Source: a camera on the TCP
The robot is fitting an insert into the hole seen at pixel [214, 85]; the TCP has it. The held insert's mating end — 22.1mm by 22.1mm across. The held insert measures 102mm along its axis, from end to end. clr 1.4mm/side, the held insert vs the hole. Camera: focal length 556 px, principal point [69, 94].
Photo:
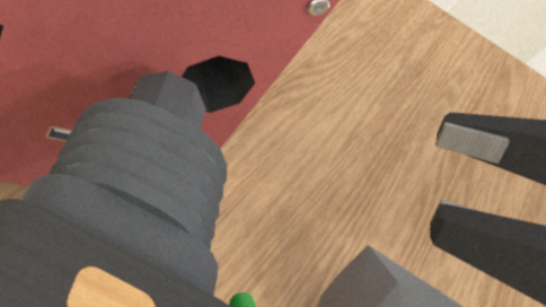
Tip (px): [167, 100]
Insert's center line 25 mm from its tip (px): [146, 155]
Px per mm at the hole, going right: 3.1
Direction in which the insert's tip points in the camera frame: [0.35, -0.61, 0.71]
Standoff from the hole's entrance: 13.4 mm
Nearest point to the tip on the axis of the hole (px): [222, 115]
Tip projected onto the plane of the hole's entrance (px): [162, 70]
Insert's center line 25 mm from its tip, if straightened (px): [178, 165]
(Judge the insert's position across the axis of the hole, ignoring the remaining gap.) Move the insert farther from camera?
Yes
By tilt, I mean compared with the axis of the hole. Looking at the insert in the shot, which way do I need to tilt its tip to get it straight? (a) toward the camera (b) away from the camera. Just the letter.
a
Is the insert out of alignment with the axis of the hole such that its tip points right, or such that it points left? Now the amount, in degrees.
18° right
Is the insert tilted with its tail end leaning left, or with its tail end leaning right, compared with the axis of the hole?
Left
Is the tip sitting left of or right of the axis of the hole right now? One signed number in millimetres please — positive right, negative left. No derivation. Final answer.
-15.4
